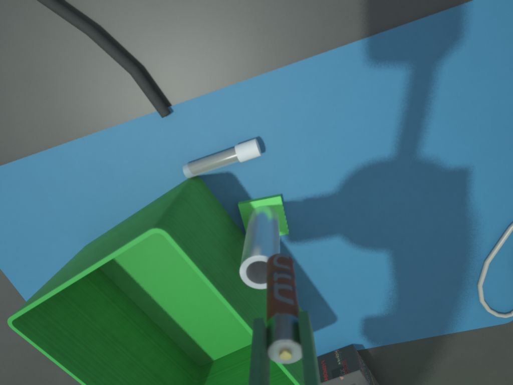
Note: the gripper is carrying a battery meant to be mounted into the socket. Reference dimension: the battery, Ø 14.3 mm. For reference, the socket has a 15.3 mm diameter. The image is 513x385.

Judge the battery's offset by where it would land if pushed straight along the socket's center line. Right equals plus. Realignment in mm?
-10.4 mm
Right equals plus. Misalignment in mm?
10.4 mm
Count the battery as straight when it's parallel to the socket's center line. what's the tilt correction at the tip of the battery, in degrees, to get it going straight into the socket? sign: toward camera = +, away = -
-5.1°
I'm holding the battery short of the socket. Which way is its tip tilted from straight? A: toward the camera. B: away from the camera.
A
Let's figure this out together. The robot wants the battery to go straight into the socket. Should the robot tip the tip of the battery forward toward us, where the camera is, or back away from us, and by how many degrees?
Back away from us, 5.1 degrees.
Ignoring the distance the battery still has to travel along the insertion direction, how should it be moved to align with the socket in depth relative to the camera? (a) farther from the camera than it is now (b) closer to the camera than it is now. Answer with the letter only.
a
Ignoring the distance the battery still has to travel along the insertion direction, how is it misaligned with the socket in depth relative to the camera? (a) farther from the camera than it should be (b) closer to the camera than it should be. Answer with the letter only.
b
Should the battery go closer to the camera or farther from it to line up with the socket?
Farther
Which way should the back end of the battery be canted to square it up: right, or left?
It should be canted left.
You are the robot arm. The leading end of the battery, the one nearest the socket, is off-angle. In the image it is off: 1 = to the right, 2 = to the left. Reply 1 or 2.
2
